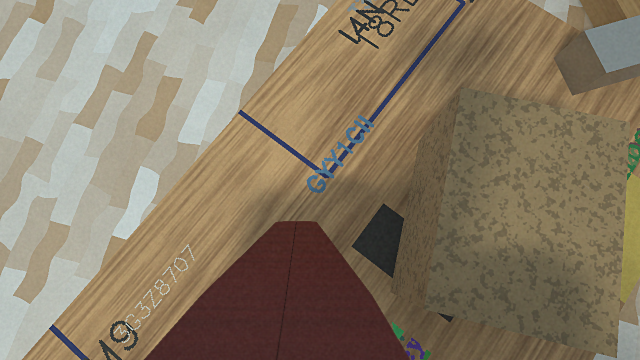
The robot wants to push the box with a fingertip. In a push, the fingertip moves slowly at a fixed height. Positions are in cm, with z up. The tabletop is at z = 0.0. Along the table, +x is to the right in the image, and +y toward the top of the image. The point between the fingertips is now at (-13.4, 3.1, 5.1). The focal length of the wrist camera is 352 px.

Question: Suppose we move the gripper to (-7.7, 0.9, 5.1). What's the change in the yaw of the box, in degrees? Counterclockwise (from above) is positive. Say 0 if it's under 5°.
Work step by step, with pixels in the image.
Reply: The push goes from (296, 224) to (470, 293).
In the image, it goes mostly right.
The center of mass is at (491, 220). Projected to the push's height, it's at (520, 213).
The push's line passes below the center of mass.
Pushing right, below the center of mass, turns it counterclockwise.
Answer: 27
